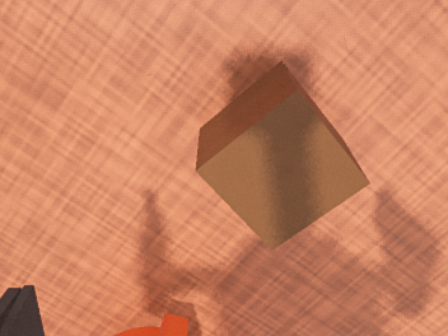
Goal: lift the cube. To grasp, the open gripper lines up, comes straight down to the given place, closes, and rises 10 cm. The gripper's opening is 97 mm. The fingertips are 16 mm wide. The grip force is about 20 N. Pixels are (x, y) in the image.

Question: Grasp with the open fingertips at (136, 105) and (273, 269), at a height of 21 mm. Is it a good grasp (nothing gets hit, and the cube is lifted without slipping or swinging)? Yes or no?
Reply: No
